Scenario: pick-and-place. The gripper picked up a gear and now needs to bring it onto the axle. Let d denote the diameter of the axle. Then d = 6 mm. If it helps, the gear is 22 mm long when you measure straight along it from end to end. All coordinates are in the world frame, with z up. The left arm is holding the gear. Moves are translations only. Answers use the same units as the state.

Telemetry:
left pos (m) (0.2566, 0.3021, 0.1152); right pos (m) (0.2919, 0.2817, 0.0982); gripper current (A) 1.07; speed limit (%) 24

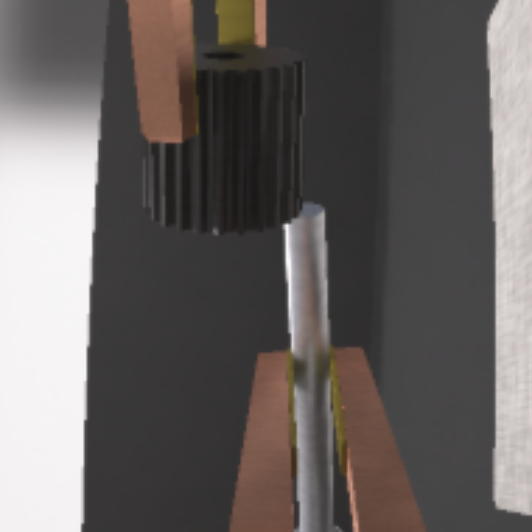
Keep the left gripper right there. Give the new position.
(0.2566, 0.3021, 0.1152)
